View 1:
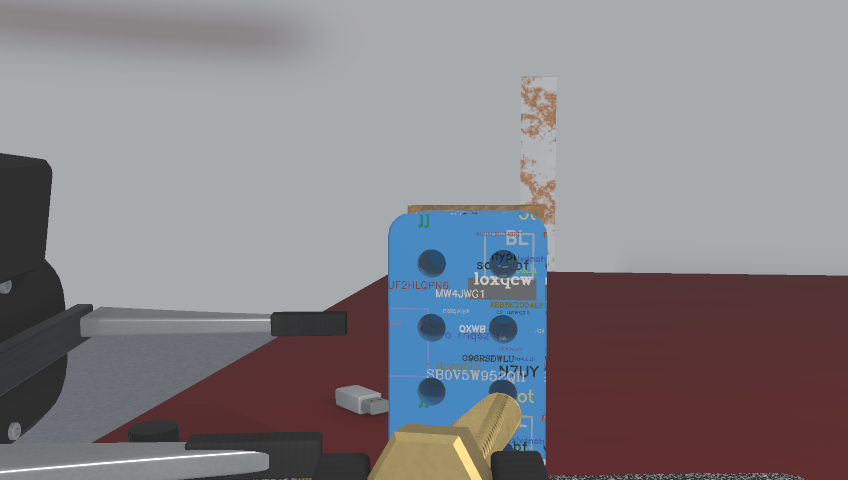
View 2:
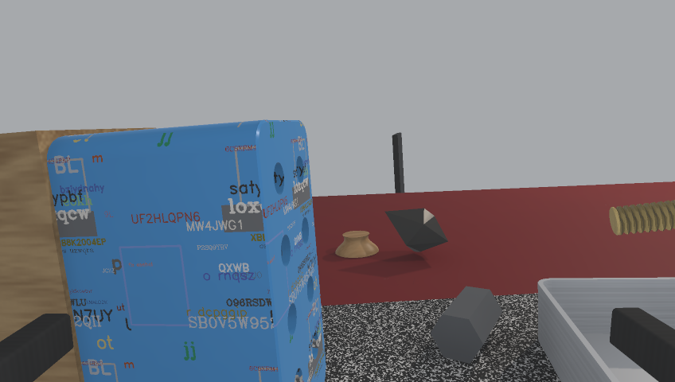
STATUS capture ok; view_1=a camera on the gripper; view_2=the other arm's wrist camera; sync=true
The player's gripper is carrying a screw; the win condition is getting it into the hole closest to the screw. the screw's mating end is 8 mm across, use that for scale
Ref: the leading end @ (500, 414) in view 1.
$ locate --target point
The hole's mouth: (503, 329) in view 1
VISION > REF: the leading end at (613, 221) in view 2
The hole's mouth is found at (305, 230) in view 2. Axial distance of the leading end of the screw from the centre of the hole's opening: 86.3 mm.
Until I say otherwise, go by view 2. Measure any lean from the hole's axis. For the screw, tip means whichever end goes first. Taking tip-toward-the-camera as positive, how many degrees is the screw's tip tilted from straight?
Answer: -10 degrees
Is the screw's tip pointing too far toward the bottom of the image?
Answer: Yes
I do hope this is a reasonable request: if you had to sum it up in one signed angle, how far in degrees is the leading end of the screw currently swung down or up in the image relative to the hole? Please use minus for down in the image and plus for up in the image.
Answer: -5°
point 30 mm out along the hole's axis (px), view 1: (502, 350)
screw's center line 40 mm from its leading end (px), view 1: (450, 466)
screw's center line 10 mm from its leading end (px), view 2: (656, 216)
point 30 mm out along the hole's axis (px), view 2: (403, 227)
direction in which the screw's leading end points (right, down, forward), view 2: [-0.93, 0.14, 0.33]
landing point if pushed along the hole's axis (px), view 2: (305, 230)
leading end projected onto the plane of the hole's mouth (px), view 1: (502, 329)
